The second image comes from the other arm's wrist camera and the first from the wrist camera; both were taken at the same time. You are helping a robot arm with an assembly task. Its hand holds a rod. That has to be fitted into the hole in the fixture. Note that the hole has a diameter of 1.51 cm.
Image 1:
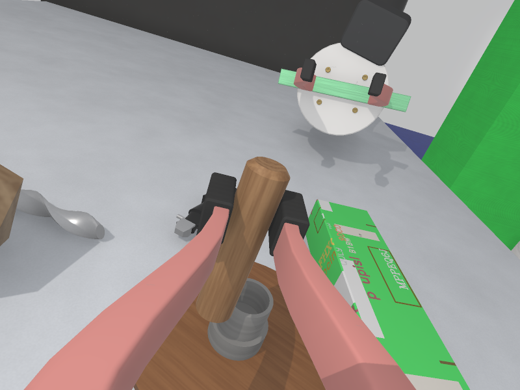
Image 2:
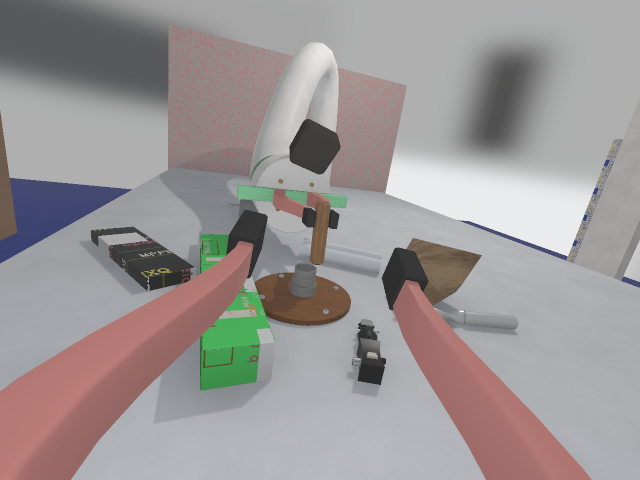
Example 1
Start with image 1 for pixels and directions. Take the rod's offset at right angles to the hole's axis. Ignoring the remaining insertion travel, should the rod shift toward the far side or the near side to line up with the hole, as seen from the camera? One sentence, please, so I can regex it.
It should shift toward the far side.

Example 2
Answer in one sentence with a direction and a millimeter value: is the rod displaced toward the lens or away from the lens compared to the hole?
It is displaced 11.9 mm toward the lens.

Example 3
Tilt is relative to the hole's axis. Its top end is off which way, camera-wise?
Away from the camera.

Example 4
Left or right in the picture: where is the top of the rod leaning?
Right
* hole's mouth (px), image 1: (249, 296)
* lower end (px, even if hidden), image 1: (212, 311)
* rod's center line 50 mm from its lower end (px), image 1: (265, 177)
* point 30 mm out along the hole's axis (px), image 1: (274, 231)
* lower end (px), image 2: (316, 262)
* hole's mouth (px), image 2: (305, 267)
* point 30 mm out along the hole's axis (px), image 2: (310, 232)
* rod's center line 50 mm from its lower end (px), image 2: (322, 206)
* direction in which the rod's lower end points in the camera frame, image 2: [-0.12, 0.92, 0.37]
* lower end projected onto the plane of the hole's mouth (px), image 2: (316, 263)
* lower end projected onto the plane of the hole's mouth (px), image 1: (212, 312)
